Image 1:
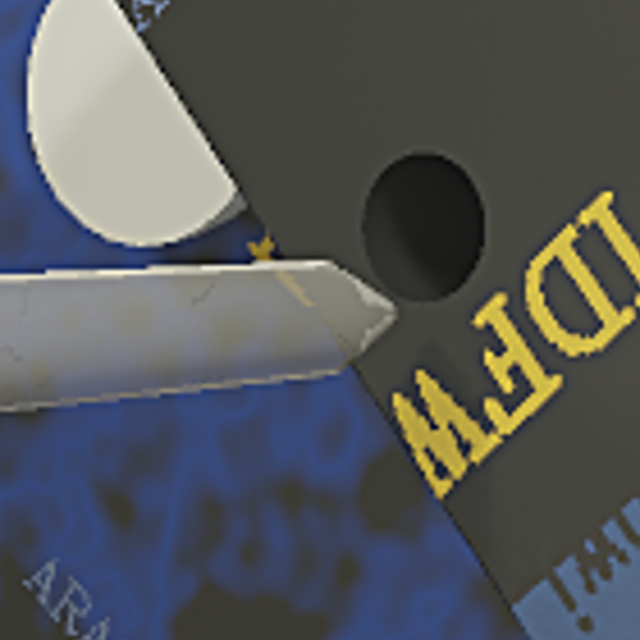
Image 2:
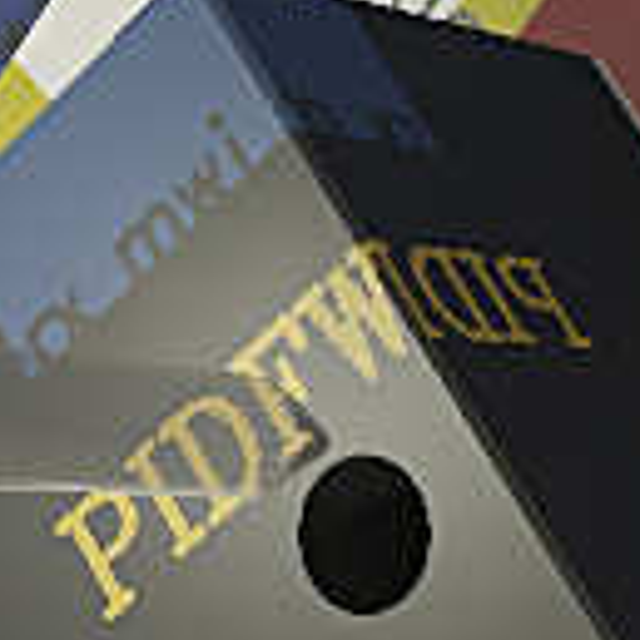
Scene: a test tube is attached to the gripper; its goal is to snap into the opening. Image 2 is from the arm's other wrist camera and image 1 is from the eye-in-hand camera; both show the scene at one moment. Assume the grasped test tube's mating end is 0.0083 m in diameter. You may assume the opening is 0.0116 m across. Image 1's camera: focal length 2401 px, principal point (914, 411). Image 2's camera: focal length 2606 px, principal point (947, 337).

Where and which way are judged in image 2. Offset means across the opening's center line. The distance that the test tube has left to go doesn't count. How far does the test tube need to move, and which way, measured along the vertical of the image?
7 mm toward the bottom
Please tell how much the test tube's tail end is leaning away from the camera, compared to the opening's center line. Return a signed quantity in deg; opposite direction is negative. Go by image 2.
-1
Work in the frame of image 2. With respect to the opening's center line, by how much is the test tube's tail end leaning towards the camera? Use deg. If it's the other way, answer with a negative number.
1
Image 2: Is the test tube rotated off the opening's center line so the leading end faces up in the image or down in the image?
down
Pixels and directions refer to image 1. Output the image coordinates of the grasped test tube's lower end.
(384, 313)
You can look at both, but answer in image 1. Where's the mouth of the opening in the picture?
(422, 227)
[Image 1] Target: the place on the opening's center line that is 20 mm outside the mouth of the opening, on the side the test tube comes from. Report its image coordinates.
(249, 218)
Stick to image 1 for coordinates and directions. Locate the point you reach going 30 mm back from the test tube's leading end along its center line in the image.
(91, 336)
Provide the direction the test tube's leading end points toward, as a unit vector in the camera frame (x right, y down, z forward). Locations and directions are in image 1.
[0.42, -0.09, 0.90]
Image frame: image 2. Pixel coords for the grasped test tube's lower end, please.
(317, 442)
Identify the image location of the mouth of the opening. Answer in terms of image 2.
(363, 534)
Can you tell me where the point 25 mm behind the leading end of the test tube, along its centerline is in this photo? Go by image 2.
(65, 422)
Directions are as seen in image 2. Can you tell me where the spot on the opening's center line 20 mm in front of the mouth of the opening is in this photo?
(175, 545)
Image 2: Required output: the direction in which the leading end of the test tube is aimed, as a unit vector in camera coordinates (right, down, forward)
[0.39, 0.09, 0.92]
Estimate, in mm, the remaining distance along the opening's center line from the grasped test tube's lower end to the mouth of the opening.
5 mm
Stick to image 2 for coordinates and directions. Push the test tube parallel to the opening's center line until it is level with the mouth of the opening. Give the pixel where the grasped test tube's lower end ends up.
(363, 442)
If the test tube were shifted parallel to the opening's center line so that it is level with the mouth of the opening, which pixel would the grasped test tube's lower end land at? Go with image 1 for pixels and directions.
(426, 313)
